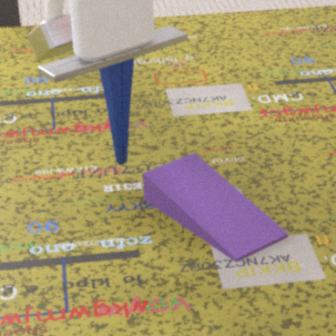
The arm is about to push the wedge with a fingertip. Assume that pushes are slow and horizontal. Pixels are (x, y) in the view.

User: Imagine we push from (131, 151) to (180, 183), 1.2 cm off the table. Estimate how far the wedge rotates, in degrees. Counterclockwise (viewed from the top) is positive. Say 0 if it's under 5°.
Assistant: 0

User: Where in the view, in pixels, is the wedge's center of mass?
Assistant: (202, 201)

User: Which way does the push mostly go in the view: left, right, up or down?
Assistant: right
